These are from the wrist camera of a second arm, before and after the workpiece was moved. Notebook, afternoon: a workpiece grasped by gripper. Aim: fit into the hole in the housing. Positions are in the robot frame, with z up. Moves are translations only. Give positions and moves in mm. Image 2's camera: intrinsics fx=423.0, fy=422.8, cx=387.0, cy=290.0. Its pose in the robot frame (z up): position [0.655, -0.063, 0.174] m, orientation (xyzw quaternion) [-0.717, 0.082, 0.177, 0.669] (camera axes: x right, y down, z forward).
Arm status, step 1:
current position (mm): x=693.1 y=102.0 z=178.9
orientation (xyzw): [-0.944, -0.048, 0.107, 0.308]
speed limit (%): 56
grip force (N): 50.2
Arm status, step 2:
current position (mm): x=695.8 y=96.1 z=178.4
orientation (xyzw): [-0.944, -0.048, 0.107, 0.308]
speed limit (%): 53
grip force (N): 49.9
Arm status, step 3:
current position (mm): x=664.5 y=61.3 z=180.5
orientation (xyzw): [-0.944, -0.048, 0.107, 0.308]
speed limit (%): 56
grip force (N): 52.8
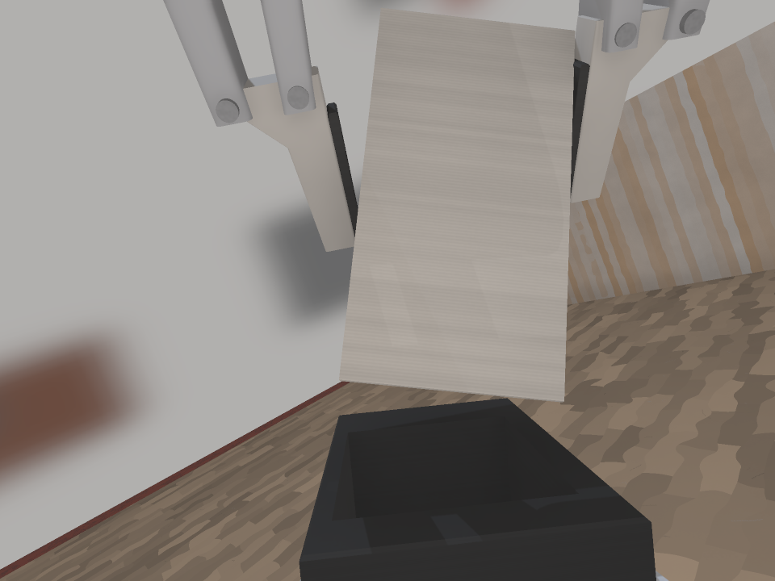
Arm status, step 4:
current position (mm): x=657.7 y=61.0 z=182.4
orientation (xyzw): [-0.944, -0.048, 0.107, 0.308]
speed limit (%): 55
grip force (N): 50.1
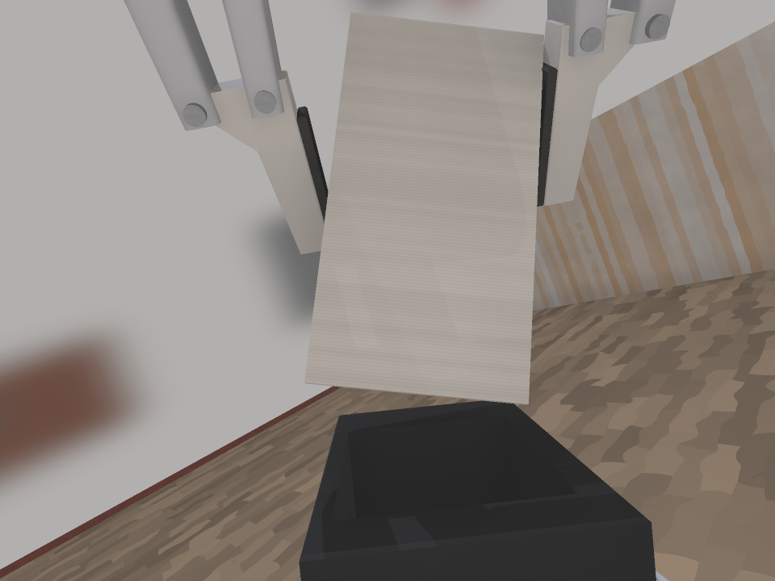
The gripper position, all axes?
x=657.7 y=61.0 z=182.4
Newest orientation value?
[-0.944, -0.048, 0.107, 0.308]
